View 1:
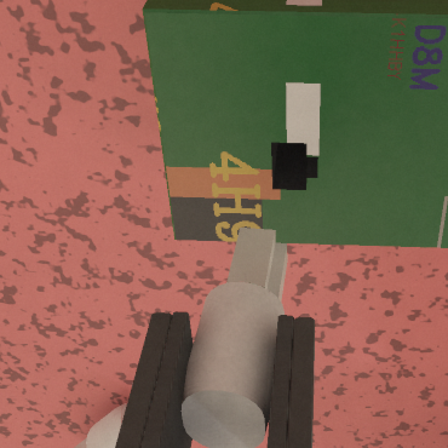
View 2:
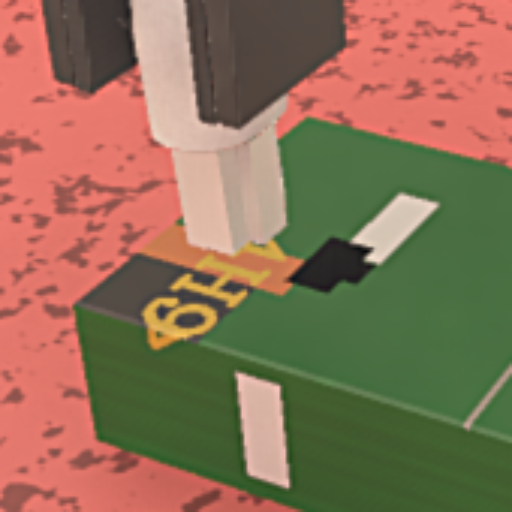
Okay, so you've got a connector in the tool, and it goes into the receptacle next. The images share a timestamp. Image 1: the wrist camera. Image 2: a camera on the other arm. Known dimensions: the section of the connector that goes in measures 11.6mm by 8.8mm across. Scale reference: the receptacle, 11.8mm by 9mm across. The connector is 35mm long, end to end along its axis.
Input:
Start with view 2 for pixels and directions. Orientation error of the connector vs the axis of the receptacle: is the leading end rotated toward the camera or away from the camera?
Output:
Toward
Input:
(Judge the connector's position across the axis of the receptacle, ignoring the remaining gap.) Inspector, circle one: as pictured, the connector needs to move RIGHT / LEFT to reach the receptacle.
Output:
Right
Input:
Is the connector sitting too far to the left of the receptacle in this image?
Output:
Yes
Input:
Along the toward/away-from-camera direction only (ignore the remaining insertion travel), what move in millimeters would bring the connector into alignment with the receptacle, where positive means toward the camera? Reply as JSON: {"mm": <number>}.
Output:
{"mm": -6}
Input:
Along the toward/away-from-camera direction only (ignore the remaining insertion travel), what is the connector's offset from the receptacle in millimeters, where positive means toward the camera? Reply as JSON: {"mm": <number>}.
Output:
{"mm": 6}
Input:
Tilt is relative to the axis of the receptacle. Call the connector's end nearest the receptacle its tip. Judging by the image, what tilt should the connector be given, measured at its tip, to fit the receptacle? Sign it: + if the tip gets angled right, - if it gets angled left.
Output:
-3°
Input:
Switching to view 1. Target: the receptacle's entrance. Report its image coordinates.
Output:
(289, 166)
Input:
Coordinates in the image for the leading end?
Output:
(258, 249)
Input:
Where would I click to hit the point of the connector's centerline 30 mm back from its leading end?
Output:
(229, 394)
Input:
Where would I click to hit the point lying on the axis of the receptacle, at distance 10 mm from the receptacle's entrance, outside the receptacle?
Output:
(286, 201)
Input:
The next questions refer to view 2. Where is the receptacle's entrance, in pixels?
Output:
(330, 264)
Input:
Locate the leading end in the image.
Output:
(238, 227)
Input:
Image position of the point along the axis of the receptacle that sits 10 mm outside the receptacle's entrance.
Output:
(325, 200)
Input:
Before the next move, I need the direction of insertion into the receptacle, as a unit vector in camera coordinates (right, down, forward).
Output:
[-0.03, 0.85, 0.52]
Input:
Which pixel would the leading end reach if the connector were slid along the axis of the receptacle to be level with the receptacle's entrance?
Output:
(246, 300)
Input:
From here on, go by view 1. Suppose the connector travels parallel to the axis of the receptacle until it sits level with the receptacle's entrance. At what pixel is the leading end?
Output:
(263, 209)
